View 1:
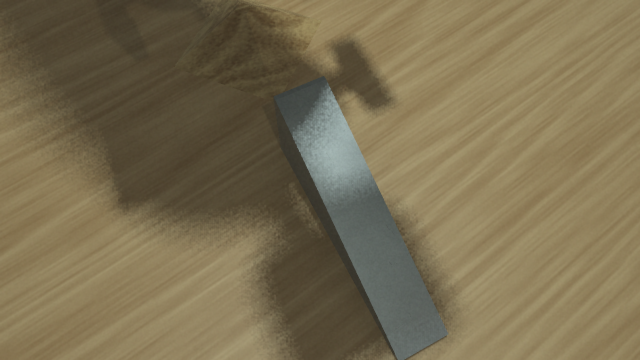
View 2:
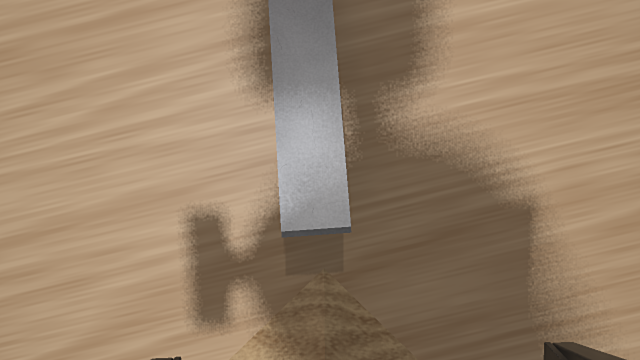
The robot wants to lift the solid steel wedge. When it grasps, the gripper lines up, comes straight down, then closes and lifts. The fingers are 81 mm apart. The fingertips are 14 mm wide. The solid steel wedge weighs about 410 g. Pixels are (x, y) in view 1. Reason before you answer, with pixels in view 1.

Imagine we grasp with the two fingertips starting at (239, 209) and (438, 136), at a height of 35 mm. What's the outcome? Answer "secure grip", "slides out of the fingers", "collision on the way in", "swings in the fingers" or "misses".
Way in: clear.
Between the pads: nothing. They close 5 mm short of it.
Answer: misses
